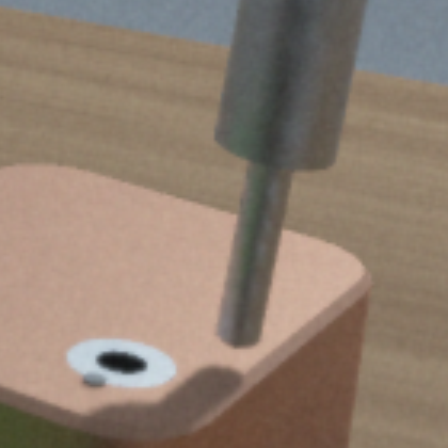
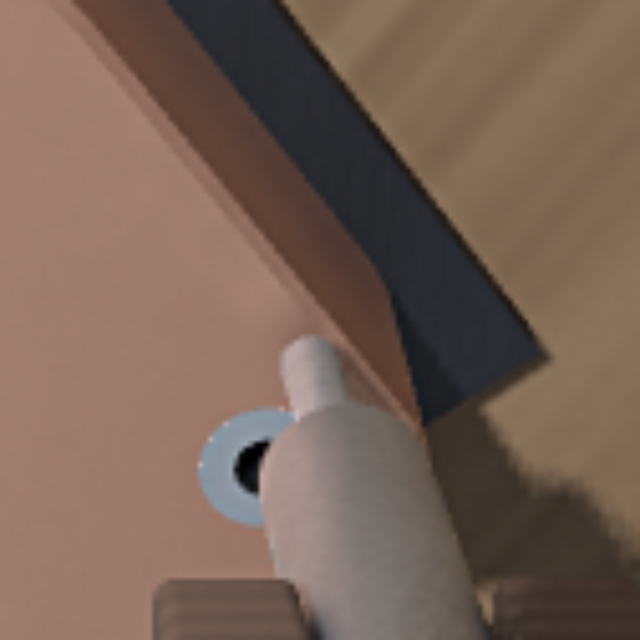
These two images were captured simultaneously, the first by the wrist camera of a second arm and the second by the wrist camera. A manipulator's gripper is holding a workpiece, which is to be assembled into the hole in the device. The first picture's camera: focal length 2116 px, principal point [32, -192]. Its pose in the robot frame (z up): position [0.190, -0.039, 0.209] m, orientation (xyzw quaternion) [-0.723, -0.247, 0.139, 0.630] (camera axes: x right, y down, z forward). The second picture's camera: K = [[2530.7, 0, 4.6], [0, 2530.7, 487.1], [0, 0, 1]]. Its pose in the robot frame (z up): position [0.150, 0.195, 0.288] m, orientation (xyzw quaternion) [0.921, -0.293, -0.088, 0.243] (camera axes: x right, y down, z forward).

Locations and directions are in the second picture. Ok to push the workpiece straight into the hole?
No. Tilt the workpiece's tail end 2° left and 2° to the far side, pivoting on its tip. Move the workpiece 4.1 mm left and 9.1 mm to the far side. Then guide it straight in.
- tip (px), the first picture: [236, 342]
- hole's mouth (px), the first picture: [121, 363]
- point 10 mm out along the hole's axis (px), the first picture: [135, 253]
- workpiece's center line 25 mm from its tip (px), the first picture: [289, 69]
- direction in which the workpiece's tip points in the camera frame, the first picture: [-0.16, 0.97, 0.18]
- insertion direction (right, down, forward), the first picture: [-0.11, 0.98, 0.17]
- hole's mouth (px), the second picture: [266, 468]
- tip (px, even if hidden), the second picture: [309, 359]
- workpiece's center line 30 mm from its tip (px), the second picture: [372, 577]
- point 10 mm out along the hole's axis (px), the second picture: [276, 541]
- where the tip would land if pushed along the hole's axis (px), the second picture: [306, 344]
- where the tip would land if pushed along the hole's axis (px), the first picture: [233, 367]
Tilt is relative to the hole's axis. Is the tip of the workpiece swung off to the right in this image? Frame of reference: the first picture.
No.
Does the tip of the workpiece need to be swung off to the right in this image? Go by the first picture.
Yes.
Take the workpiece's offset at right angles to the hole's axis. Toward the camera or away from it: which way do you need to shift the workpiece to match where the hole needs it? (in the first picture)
Toward
